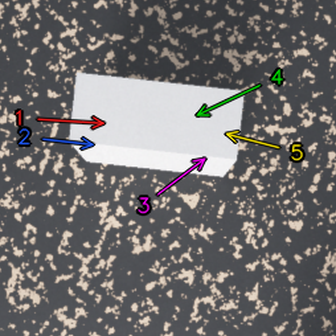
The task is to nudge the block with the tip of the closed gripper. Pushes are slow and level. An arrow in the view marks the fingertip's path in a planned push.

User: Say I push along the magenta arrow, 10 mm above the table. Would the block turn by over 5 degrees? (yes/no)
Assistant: yes
